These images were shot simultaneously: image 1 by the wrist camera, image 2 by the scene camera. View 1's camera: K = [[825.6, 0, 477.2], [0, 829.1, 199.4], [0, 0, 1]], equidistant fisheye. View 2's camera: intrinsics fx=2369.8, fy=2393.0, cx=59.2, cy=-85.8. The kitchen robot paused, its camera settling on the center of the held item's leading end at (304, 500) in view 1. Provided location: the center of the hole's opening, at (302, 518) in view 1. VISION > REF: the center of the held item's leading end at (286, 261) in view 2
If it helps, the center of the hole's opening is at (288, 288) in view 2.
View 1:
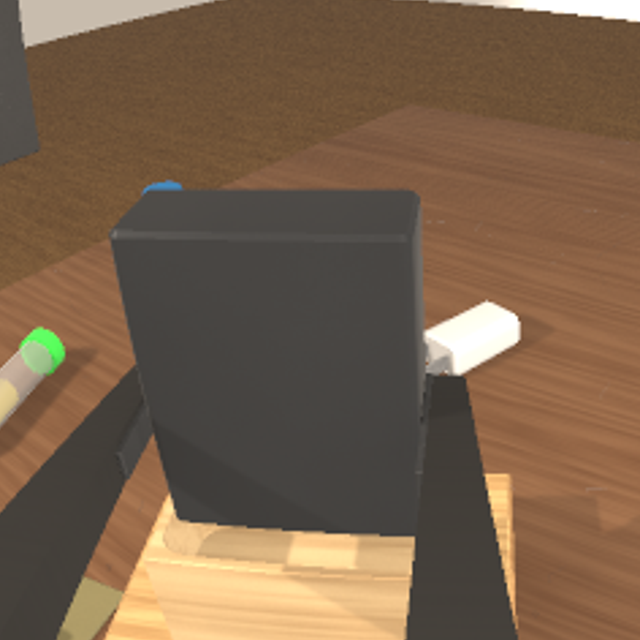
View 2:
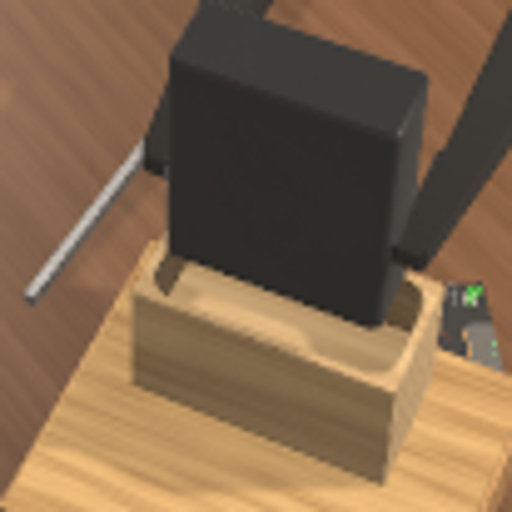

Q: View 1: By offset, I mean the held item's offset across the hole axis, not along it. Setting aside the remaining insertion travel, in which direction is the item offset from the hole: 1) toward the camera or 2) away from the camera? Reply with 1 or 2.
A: 1

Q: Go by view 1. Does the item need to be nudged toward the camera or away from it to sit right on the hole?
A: Away from it

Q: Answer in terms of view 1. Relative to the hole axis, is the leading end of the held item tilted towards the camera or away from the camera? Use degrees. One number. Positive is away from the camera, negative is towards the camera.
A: +0.5

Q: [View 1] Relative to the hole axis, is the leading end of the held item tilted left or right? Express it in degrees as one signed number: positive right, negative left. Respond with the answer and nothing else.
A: -0.2

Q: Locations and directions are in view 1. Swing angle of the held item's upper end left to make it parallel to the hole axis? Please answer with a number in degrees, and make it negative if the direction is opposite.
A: +0.2
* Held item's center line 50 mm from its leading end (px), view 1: (275, 304)
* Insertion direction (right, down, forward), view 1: [0.00, 0.92, 0.38]
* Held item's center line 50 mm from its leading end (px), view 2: (294, 123)
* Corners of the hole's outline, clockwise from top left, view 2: (194, 200), (432, 288), (389, 382), (145, 287)
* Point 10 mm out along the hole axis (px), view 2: (290, 263)
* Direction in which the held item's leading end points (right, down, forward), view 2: [0.03, 0.72, 0.70]
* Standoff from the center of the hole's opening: 7.5 mm
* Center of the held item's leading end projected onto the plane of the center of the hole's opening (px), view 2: (285, 280)
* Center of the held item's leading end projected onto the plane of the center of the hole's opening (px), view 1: (308, 524)

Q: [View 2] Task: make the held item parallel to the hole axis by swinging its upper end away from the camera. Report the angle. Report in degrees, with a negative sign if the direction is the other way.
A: -0.5
